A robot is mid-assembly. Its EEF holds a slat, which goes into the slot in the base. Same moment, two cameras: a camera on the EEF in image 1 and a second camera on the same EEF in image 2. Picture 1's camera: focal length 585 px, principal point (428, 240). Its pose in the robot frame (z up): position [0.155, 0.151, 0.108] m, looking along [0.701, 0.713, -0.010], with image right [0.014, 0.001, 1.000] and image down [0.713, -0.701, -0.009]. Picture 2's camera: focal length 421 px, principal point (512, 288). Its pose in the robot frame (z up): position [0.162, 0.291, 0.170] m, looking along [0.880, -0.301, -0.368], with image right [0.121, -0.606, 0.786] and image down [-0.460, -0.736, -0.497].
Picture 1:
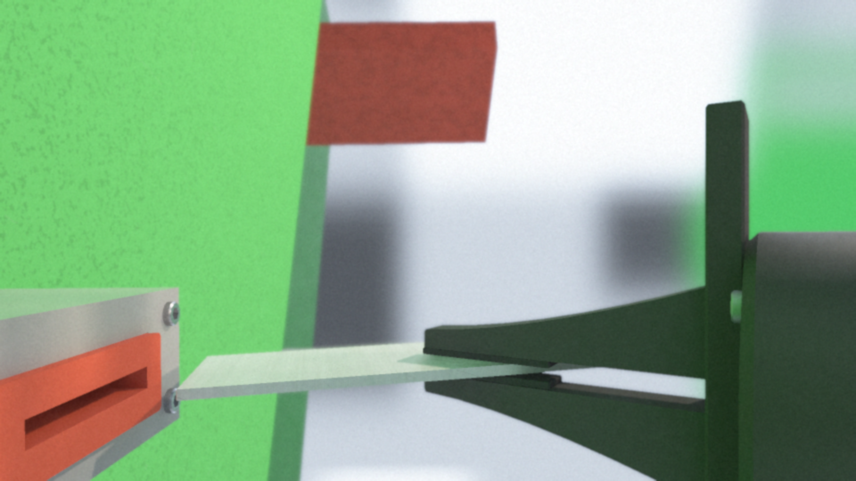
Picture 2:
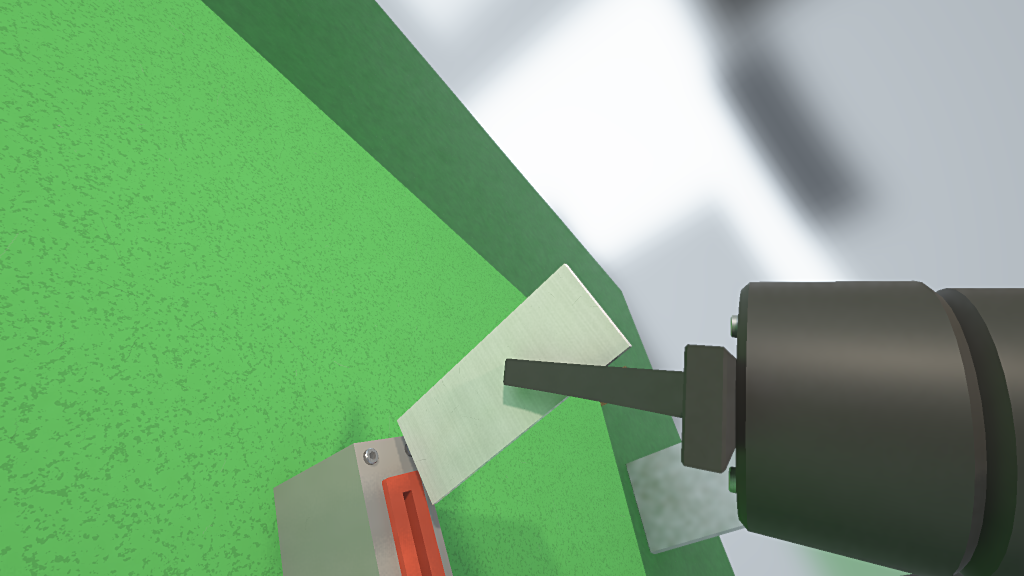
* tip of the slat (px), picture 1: (193, 375)
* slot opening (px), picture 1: (96, 401)
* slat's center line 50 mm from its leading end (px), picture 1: (421, 359)
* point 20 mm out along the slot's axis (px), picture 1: (213, 400)
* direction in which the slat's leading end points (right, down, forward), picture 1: [-0.98, 0.03, -0.19]
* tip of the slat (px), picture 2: (415, 460)
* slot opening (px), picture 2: (419, 545)
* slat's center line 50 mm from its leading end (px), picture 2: (510, 377)
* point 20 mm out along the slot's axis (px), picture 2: (463, 528)
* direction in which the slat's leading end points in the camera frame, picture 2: [-0.69, 0.66, 0.30]
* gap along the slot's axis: 5.7 mm
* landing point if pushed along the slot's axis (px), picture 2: (404, 465)
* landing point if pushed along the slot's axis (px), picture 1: (166, 376)
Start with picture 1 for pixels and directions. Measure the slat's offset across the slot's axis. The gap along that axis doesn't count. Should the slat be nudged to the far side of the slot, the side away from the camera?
No
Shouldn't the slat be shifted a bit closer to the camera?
Yes
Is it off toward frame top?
Yes
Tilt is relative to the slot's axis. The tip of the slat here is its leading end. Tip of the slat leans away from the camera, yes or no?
No
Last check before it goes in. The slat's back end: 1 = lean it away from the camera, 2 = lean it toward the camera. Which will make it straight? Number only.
2
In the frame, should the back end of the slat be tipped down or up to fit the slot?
down
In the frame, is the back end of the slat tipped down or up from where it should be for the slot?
up
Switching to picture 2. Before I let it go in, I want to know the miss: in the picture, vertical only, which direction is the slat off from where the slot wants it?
Up
